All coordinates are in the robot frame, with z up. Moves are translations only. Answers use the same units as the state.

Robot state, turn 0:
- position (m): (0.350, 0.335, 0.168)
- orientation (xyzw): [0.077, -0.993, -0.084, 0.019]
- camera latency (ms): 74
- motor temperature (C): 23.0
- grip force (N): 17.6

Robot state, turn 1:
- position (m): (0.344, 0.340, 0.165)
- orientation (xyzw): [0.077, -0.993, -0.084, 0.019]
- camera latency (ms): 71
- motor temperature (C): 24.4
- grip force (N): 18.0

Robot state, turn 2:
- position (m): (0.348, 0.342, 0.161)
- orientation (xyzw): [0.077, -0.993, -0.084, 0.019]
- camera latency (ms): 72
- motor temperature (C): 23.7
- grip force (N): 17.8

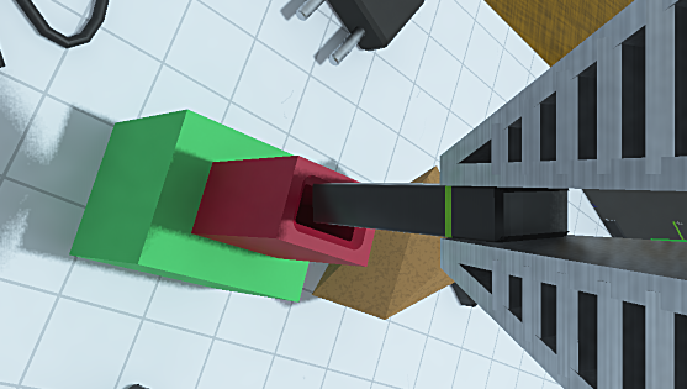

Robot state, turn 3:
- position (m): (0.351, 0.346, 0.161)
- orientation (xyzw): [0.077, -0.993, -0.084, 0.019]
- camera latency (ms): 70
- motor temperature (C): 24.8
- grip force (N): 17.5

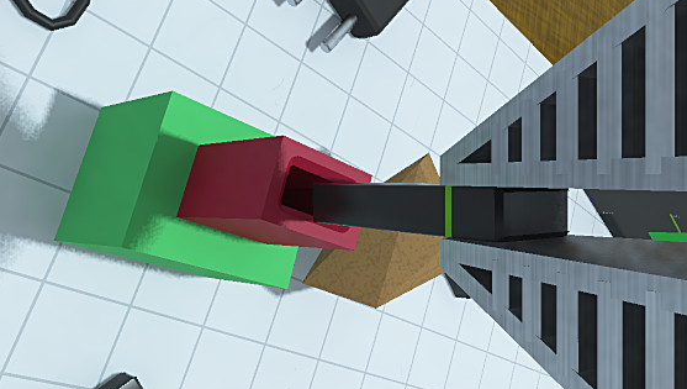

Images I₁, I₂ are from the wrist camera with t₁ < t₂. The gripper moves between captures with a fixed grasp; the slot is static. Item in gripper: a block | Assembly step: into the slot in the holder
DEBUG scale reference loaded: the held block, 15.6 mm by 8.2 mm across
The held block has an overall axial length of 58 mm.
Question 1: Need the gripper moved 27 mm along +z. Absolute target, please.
(0.351, 0.346, 0.188)
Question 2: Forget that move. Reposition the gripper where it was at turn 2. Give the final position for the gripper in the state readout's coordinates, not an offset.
(0.348, 0.342, 0.161)
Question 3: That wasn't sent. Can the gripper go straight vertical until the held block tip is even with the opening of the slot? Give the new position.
(0.351, 0.346, 0.158)
